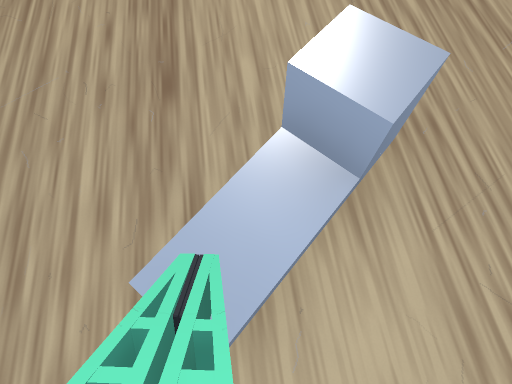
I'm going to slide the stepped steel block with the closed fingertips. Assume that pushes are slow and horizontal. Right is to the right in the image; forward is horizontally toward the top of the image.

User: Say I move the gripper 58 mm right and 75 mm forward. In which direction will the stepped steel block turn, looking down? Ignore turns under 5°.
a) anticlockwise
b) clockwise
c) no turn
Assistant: c

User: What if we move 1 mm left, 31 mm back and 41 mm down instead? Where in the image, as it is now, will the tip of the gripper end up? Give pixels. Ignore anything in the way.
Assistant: (210, 370)

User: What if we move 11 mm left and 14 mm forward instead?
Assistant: (172, 228)

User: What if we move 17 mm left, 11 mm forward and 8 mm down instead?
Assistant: (158, 246)
